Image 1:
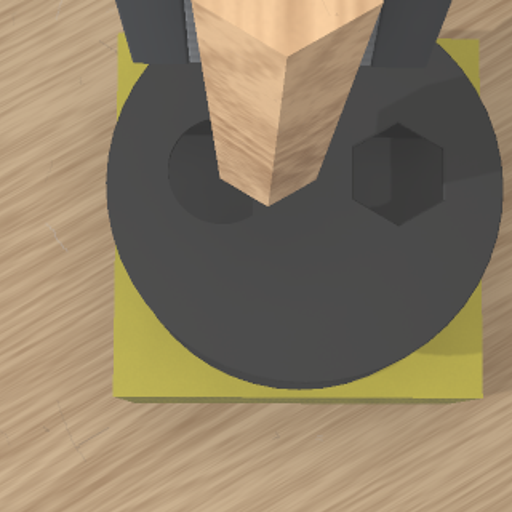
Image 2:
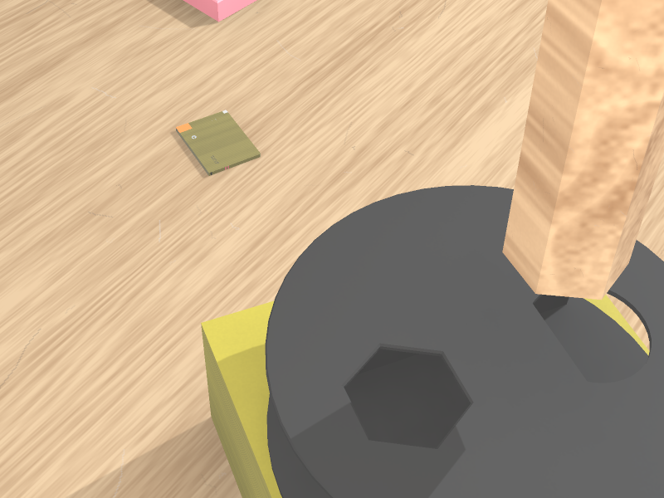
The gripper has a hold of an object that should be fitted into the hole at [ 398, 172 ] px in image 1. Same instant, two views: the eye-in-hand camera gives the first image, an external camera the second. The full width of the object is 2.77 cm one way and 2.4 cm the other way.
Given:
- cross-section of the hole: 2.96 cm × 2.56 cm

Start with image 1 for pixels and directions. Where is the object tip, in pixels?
(268, 150)
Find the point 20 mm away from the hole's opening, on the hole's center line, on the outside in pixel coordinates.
(411, 150)
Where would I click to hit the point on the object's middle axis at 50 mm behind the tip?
(273, 92)
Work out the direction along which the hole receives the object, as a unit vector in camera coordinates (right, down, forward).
[-0.03, 0.06, 1.00]
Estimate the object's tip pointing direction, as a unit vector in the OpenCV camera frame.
[-0.03, -0.03, 1.00]
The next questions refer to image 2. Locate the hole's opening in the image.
(407, 393)
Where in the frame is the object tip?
(565, 257)
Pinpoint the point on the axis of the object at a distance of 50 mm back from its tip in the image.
(613, 64)
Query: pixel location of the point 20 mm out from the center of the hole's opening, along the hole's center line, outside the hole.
(416, 343)
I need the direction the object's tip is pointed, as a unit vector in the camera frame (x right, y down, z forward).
[-0.01, 0.72, 0.69]
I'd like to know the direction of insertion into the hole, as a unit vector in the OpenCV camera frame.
[-0.04, 0.66, 0.75]
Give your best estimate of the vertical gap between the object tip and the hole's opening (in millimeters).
29 mm
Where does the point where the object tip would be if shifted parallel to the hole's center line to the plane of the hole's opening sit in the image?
(538, 334)
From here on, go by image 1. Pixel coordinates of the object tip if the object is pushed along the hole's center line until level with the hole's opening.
(266, 183)
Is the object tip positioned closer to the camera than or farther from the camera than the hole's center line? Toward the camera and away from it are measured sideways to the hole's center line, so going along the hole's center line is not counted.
Closer
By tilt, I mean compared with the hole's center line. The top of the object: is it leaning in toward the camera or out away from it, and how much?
In toward the camera, 4.9 degrees
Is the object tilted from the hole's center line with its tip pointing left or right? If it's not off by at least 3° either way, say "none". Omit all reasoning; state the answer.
none
